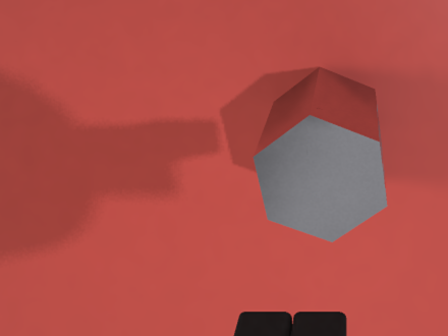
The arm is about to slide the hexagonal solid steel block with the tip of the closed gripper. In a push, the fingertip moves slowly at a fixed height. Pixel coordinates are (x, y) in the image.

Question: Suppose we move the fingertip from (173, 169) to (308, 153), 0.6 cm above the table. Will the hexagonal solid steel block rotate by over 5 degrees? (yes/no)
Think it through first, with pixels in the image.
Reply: In the image, it goes mostly right.
The center of mass is at (325, 149). Projected to the push's height, it's at (327, 130).
The push's line passes below the center of mass.
Pushing right, below the center of mass, turns it counterclockwise.
Answer: yes
